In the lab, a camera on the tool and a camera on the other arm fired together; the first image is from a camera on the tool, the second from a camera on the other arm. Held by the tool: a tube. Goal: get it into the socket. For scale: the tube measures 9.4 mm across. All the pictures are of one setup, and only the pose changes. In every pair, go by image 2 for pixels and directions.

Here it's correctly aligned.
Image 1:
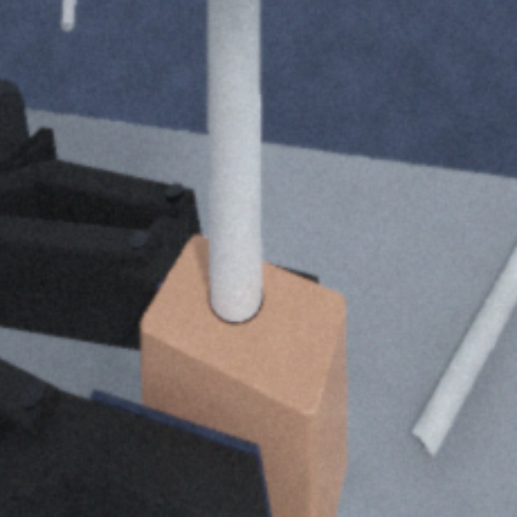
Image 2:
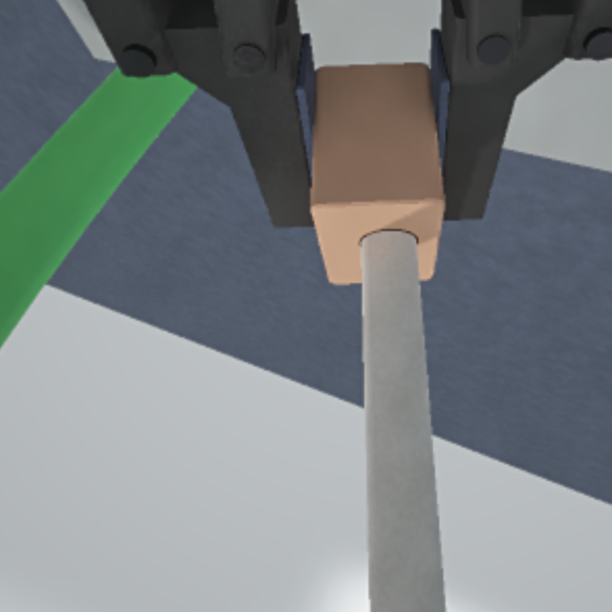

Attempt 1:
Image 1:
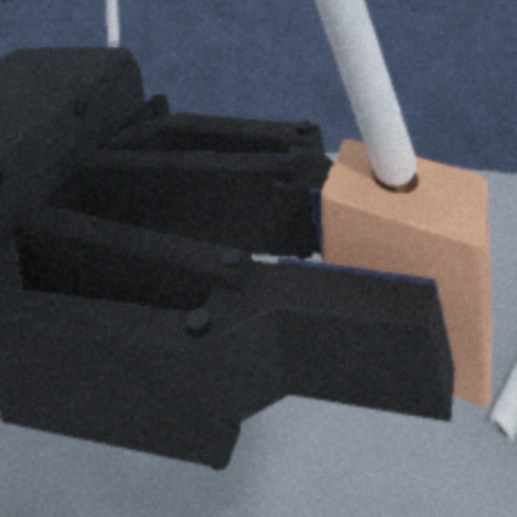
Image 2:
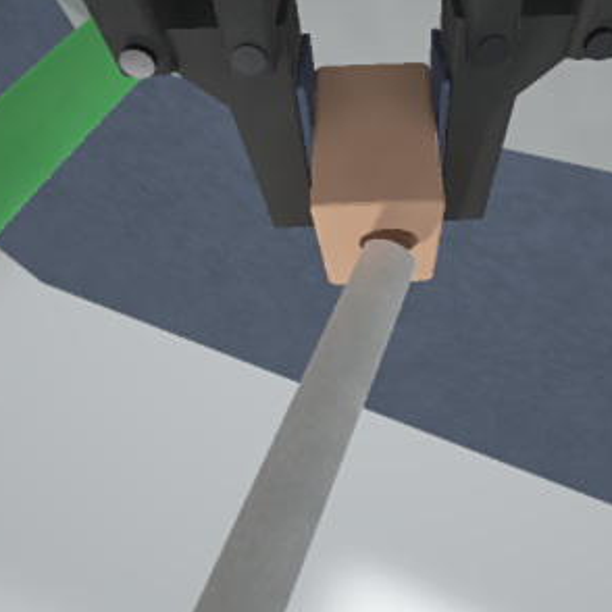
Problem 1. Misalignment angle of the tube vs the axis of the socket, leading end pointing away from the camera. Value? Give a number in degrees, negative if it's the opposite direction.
11
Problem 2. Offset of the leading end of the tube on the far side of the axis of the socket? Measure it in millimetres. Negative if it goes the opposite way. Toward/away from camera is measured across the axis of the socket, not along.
0.0
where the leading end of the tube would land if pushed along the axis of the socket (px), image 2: [388, 242]

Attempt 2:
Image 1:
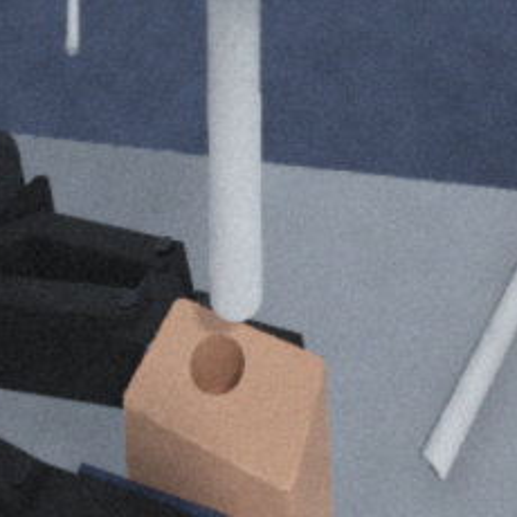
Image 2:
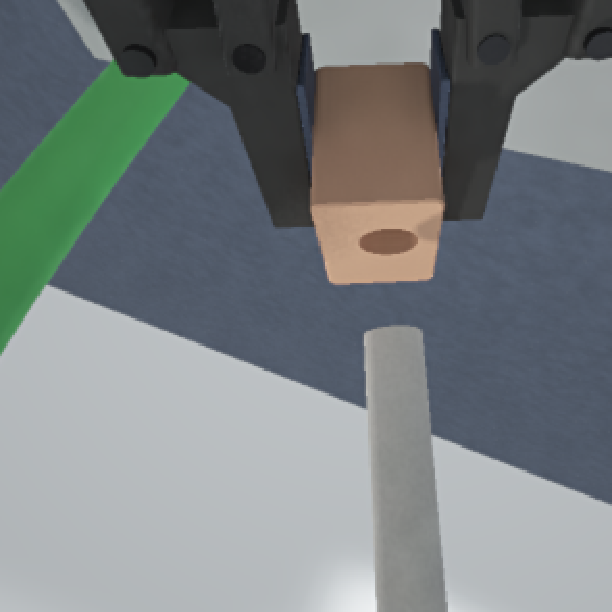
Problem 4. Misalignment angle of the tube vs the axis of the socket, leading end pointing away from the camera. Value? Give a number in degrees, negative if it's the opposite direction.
-2
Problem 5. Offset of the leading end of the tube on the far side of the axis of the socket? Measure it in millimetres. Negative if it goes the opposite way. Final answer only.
4.5
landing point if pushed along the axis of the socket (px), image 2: [389, 253]

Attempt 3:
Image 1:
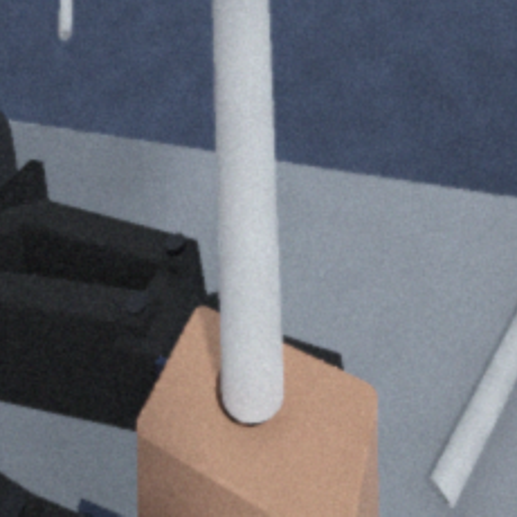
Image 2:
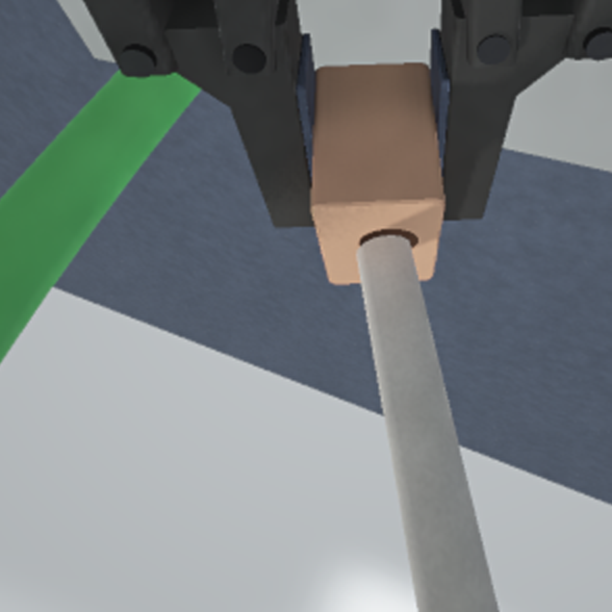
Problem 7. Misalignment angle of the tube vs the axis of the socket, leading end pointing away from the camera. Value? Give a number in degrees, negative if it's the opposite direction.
5
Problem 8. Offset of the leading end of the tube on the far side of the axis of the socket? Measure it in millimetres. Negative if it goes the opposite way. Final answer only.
1.2
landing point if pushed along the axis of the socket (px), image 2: [383, 245]
